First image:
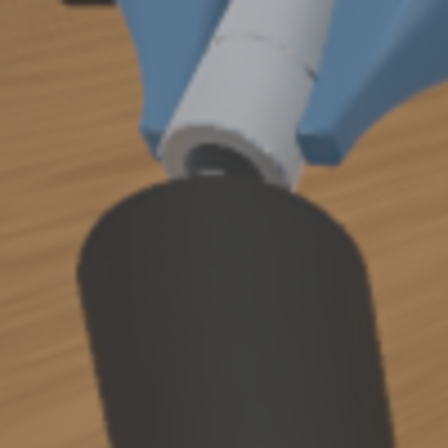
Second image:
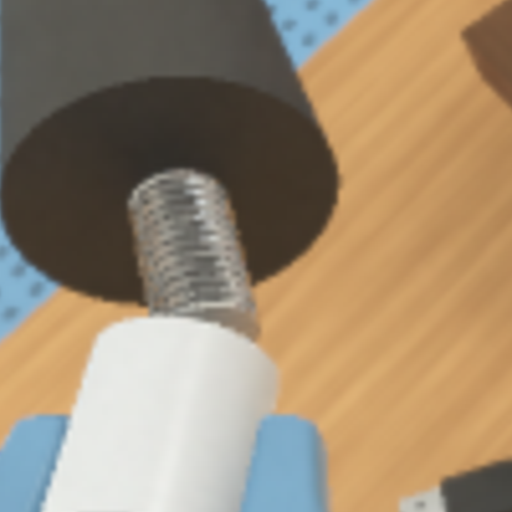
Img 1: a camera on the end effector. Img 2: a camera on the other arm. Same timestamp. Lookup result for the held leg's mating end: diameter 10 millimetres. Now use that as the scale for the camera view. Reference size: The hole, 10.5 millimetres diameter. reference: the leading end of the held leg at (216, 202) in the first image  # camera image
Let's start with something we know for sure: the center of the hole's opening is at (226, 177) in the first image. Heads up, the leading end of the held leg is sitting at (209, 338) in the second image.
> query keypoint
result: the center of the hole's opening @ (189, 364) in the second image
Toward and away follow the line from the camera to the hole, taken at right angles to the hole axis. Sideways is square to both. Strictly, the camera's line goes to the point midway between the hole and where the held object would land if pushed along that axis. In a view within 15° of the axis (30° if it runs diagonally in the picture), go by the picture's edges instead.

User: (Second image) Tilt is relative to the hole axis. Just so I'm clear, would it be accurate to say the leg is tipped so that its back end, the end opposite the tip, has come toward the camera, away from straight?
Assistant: No
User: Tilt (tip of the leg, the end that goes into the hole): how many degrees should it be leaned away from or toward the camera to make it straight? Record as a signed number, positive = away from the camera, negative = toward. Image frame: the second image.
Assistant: 10°
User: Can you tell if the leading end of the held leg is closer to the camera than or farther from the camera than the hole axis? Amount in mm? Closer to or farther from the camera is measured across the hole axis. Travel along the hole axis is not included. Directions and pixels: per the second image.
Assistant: 1 mm farther
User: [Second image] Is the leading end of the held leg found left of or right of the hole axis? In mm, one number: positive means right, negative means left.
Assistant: 1
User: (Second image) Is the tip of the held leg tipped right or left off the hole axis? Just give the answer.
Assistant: right
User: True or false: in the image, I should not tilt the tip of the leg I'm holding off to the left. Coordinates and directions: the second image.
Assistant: False
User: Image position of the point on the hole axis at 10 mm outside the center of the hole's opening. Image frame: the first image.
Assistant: (205, 225)
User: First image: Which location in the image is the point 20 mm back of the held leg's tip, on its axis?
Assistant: (233, 298)
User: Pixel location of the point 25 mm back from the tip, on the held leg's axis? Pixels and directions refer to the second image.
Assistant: (169, 159)
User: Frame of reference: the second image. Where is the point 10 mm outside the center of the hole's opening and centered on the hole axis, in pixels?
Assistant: (211, 279)
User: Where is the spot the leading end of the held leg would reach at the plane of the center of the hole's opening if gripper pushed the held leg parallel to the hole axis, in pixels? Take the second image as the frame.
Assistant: (201, 370)
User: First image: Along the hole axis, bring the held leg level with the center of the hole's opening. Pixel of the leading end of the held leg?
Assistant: (224, 184)
